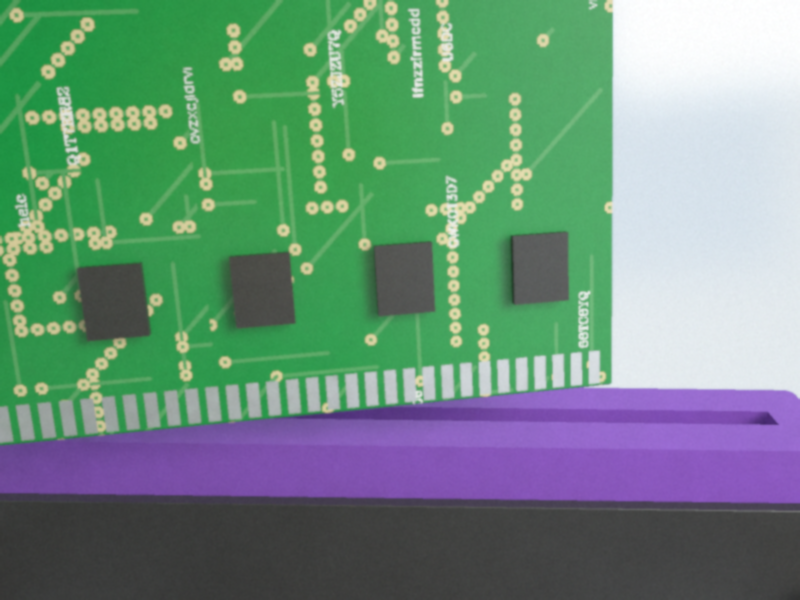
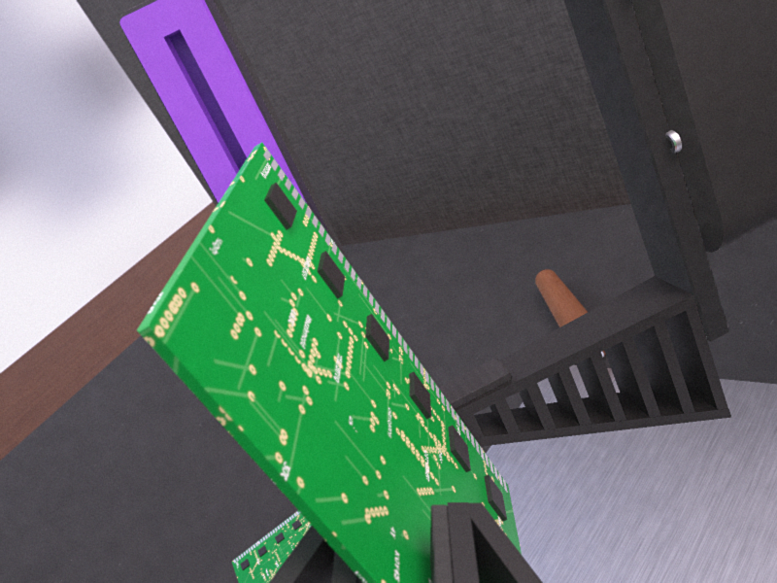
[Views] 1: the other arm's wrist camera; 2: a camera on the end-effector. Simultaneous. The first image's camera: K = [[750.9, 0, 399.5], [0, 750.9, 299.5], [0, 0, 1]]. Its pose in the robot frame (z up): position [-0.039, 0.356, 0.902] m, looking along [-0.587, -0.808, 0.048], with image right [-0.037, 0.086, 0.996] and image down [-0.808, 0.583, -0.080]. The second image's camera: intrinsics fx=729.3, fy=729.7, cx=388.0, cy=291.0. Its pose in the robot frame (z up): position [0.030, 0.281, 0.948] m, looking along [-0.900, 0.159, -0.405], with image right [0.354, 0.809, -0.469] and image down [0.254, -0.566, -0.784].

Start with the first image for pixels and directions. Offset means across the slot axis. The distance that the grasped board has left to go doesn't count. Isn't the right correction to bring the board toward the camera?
No
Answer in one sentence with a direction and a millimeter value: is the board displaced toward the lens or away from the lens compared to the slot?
It is displaced 8.8 mm toward the lens.
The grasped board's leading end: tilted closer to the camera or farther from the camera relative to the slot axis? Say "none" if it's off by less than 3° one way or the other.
closer
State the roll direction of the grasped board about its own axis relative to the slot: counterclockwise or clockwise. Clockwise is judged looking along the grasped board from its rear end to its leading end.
counterclockwise
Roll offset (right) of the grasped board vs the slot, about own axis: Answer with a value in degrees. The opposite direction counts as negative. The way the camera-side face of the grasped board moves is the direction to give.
8
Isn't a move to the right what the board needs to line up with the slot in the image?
Yes
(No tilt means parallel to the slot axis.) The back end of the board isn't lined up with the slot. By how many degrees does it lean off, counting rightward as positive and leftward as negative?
-2°
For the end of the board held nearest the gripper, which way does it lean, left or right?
left
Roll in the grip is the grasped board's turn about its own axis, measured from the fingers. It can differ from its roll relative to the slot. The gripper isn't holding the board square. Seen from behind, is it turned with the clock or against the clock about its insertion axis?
It's turned against the clock.
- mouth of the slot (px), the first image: (398, 413)
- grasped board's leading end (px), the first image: (197, 423)
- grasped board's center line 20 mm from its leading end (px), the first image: (174, 228)
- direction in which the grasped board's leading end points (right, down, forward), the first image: [0.05, 0.98, 0.21]
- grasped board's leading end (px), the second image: (396, 335)
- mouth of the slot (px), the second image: (291, 261)
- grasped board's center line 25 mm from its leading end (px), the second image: (395, 413)
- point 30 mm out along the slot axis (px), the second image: (292, 317)
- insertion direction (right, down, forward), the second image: [-0.13, -0.32, 0.94]
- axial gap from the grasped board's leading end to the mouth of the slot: 5.6 mm
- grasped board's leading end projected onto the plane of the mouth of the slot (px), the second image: (392, 324)
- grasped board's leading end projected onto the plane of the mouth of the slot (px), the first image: (202, 469)
